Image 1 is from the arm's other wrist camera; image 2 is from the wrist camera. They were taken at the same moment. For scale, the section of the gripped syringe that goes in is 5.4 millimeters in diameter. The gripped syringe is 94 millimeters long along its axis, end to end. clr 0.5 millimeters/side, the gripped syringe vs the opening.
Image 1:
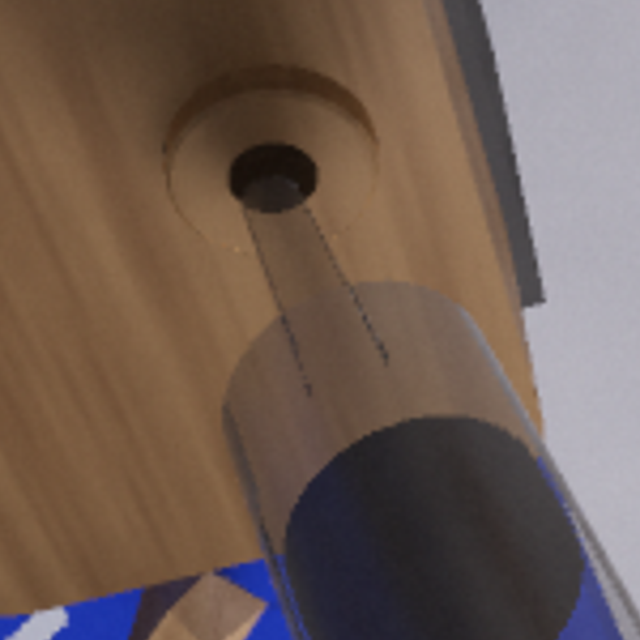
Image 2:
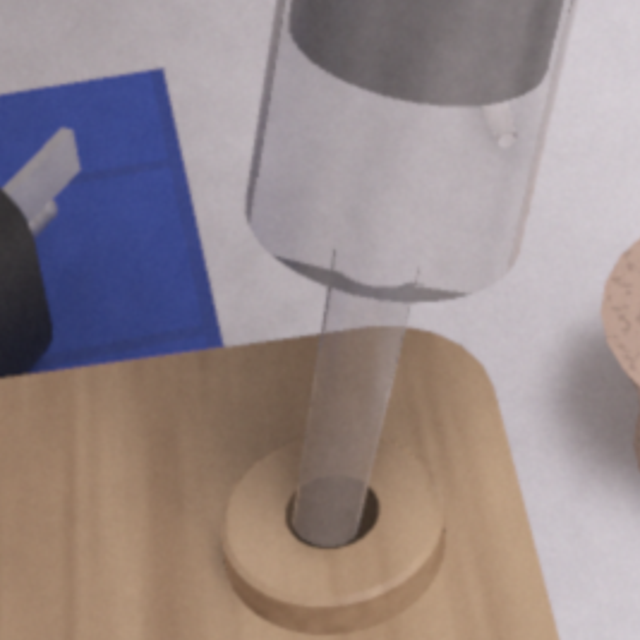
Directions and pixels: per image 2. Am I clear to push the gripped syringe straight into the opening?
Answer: Not yet. Tilt the gripped syringe's back end 12.8 deg to the left and 6.3 deg nearer to the camera, pivoting on its tip. Shift the gripped syringe 0.6 mm to the right and 1.5 mm further from the camera. Then push it straight in.

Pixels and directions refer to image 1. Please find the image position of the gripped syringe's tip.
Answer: [271, 202]

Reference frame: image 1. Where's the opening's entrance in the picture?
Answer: [273, 178]

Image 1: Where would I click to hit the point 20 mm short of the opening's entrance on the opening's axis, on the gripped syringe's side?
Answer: [283, 380]

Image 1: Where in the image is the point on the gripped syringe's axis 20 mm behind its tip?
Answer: [342, 361]

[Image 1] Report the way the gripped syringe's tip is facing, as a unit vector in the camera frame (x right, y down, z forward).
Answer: [-0.32, -0.45, 0.84]

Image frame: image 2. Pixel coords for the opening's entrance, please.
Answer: [332, 511]

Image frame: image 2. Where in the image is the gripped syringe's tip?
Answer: [325, 523]

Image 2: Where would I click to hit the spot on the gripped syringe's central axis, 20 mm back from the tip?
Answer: [373, 275]

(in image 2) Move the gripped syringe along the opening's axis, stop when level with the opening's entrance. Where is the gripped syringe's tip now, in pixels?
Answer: [326, 530]

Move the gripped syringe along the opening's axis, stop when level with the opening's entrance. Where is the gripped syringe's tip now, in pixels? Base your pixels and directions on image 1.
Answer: [270, 196]

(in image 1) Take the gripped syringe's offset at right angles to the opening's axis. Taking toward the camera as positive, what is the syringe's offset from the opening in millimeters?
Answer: -1.6 mm

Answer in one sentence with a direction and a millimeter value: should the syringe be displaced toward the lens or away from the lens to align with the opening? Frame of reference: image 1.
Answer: It should be displaced 1.6 mm toward the lens.

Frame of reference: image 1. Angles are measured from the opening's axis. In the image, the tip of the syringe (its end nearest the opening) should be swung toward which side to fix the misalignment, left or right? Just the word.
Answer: right

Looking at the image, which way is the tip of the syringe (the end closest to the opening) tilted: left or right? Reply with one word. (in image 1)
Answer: left
